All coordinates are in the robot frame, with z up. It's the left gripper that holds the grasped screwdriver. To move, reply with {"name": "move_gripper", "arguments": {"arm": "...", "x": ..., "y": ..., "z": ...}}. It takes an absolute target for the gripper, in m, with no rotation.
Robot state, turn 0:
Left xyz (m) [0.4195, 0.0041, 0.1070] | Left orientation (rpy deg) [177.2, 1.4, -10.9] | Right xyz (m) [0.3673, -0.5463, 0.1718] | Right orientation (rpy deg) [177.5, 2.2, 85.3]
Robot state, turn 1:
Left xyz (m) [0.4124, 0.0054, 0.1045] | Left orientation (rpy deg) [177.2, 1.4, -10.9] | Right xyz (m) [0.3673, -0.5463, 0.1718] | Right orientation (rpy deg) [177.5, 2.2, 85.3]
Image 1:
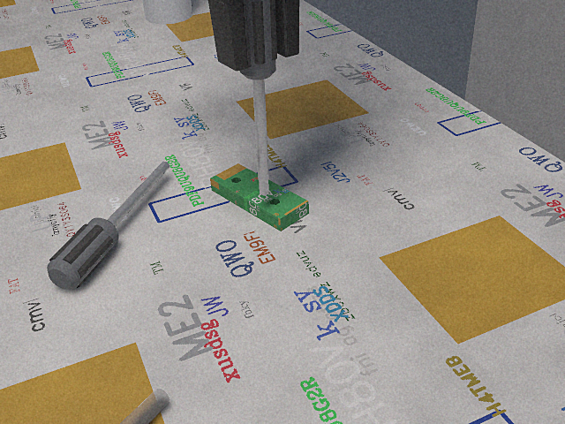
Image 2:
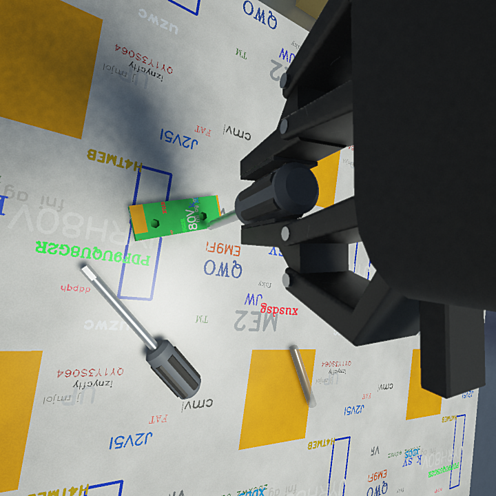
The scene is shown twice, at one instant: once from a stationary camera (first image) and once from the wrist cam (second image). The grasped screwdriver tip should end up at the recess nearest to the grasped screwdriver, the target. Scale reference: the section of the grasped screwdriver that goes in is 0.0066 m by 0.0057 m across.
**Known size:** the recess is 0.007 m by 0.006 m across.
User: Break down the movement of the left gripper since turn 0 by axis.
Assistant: [-0.0071, 0.0013, -0.0025]
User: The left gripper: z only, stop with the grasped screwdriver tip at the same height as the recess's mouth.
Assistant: {"name": "move_gripper", "arguments": {"arm": "left", "x": 0.4124, "y": 0.0054, "z": 0.0936}}
